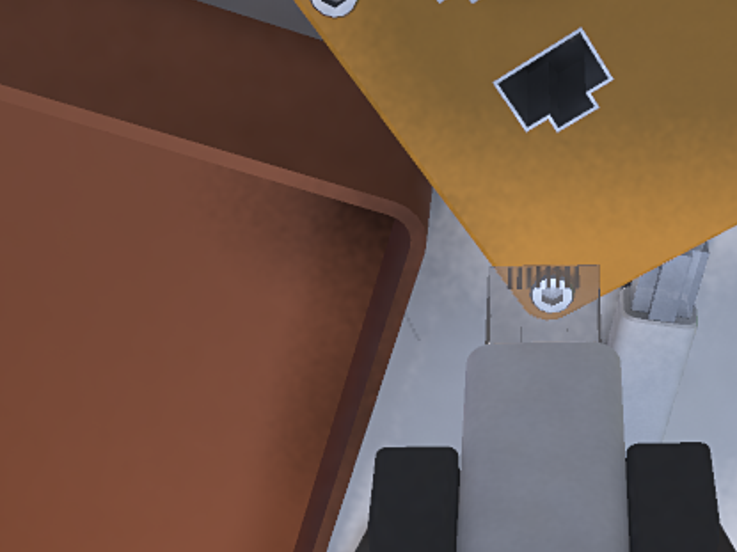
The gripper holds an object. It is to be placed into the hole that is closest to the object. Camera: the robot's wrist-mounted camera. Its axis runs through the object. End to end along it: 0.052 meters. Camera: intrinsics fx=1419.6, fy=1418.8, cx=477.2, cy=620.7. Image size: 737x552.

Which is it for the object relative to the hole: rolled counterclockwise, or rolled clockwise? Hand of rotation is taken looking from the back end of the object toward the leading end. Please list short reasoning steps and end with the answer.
Across its leading end, its midline runs from (489, 290) to (598, 288)
Matched to the hole, that would run from (498, 312) to (590, 265)
So it's rolled about 31° clockwise
=> Clockwise

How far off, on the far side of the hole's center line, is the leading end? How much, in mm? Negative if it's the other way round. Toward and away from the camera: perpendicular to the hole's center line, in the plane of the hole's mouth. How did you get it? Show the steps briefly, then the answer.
Leading end at (543, 289), hole at (552, 80)
Gap along the axis ≈ 39.9 mm
Pushed straight in, it lands at (544, 111)
Its miss has a component of 30.5 px farther from the camera
Scale that way ≈ 7.64 px/mm
Offset = 30.5 / 7.64 = 4.0 mm
=> 4.0

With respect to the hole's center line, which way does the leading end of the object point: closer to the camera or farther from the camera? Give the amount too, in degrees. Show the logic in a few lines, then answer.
If it were straight, the object would be seen about 33° from end-on
It's seen about 38° from end-on
Its back end leans 38 - 33 = 5° farther from the camera, so its leading end points closer to the camera
=> Closer, 5 degrees

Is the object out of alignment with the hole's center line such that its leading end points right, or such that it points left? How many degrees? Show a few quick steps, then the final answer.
Leading end at (543, 289)
30 mm back along its center line: (543, 492)
If it were straight, that would be at (543, 471)
The difference has a component of 0.5 px left
At about 10.75 px/mm, that's 0.5 / 10.75 = 0.0 mm
Its back end leans asin(0.0 / 30) = 0° that way
=> 0 degrees

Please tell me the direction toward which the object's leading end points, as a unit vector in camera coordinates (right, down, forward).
[0.03, -0.78, 0.62]

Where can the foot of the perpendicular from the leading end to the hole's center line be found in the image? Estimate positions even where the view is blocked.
(554, 256)
